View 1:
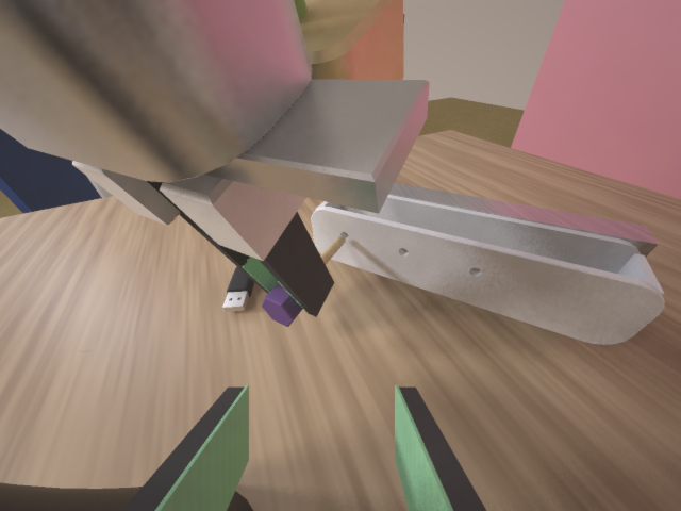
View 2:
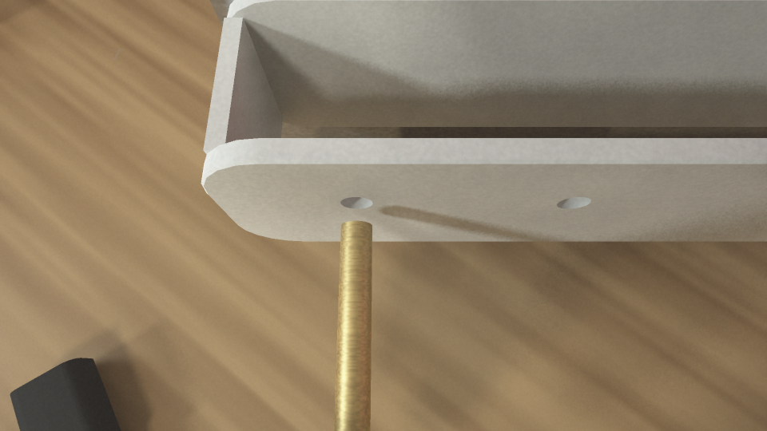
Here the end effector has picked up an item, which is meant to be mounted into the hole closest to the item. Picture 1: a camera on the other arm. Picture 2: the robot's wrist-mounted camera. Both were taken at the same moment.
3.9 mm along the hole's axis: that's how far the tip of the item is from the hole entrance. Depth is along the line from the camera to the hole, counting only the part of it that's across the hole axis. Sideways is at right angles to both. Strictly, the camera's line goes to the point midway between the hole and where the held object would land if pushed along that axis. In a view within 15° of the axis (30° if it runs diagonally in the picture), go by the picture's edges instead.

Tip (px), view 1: x=341, y=239
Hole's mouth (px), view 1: x=344, y=235
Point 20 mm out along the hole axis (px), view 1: x=327, y=255
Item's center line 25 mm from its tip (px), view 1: x=318, y=265
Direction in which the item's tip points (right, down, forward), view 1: [0.48, -0.58, 0.66]
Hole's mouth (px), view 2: x=356, y=203
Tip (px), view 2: x=356, y=225
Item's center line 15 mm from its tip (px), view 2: x=354, y=321
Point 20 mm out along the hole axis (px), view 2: x=353, y=329
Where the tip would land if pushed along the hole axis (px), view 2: x=357, y=203
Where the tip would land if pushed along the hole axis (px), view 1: x=344, y=236
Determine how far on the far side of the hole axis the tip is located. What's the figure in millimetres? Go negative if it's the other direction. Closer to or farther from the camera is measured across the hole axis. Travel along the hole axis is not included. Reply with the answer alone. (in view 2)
0.0
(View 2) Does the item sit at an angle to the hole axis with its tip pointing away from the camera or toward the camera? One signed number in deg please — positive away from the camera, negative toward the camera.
0
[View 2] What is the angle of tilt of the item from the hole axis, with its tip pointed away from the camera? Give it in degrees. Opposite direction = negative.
0
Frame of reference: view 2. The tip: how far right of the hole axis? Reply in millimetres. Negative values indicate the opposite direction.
0.1
